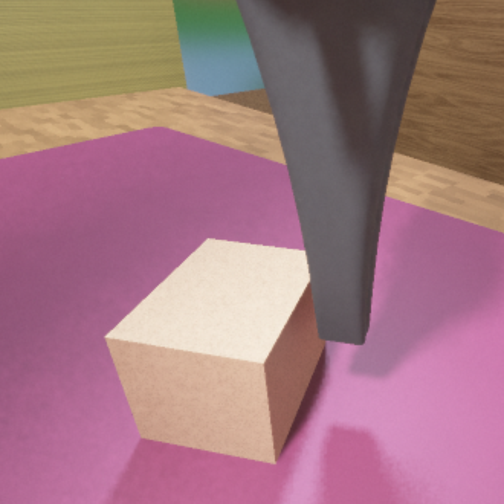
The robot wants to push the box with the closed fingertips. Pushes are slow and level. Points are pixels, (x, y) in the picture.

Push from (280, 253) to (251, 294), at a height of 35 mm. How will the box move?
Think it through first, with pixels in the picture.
In the picture, it goes mostly down.
The center of mass is at (238, 339). Projected to the push's height, it's at (235, 320).
The push's line passes through the center of mass.
Pushing down, through the center of mass, slides it with almost no turn.
Answer: It slides along with almost no turn.
